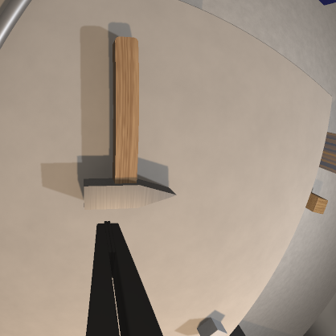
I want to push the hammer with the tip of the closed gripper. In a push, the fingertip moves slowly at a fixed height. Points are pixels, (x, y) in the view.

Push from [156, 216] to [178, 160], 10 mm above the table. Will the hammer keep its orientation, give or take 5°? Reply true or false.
false
